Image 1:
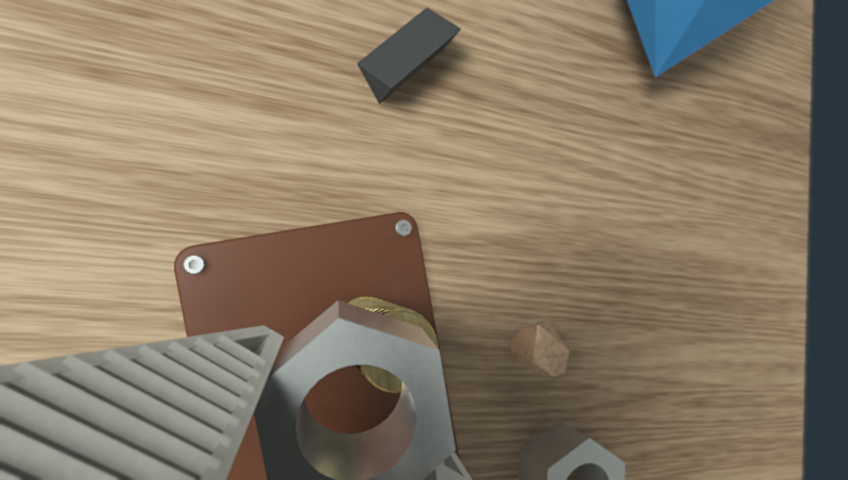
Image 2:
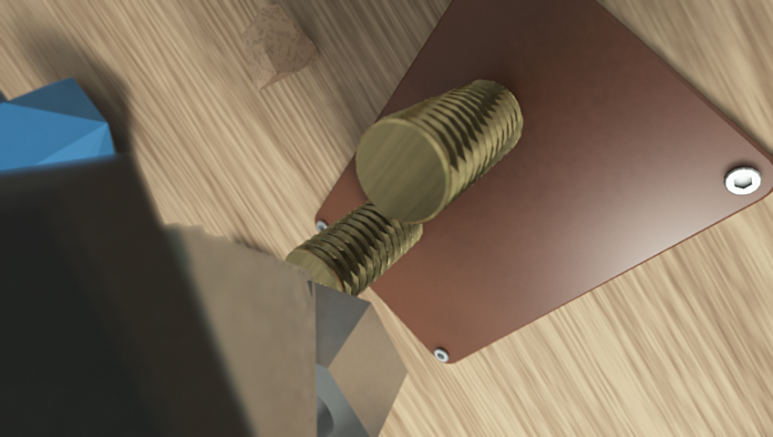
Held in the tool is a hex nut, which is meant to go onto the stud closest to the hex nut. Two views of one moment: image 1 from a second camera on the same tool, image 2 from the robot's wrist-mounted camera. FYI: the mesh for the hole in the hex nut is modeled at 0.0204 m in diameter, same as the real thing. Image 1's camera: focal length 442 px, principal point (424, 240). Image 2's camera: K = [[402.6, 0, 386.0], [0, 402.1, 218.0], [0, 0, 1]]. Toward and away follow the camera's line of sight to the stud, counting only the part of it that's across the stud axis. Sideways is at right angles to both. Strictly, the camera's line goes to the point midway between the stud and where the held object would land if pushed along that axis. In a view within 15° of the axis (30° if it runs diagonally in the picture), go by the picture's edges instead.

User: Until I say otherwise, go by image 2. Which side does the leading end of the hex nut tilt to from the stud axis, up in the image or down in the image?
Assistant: up
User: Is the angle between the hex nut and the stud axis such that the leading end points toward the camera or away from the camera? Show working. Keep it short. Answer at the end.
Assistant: Leading end at (332, 338)
10 mm back along its center line: (307, 373)
If it were straight, that would be at (301, 369)
The difference has a component of 1.5 px toward the camera
At about 2.23 px/mm, that's 1.5 / 2.23 = 0.7 mm
Its rear end leans asin(0.7 / 10) = 4° that way, so its leading end points away from the camera
Answer: away
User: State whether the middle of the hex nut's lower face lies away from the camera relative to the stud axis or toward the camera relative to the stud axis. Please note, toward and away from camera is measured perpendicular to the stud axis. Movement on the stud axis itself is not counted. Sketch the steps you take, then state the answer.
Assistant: Image 2: leading end at (332, 338), stud at (310, 285)
Image 1: leading end at (353, 386), stud at (400, 351)
Let g be the gap along the axis, d the offset away from image 2's camera, and s the offset downward in image 2
s ≈ 12.7 mm
In image 2 it looks 3.5 mm out along the axis: 0.84 g + 0.54 d - 0.04 s = 3.5
In image 1 it looks -4.1 mm out along the axis: 0.35 g - 0.65 d - 0.68 s = -4.1
Solving: g = 6.9 mm, d = -3.3 mm
Answer: toward
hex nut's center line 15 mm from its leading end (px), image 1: (357, 417)
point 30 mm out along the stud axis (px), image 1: (451, 387)
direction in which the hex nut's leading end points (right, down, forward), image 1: [-0.20, -0.05, 0.98]
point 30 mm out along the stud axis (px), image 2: (203, 369)
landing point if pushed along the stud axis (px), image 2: (350, 320)
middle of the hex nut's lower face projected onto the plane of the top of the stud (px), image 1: (348, 377)
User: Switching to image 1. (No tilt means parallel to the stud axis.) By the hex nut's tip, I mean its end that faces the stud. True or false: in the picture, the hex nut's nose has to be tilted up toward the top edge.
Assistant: False
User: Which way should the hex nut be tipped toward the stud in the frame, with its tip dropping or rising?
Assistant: dropping
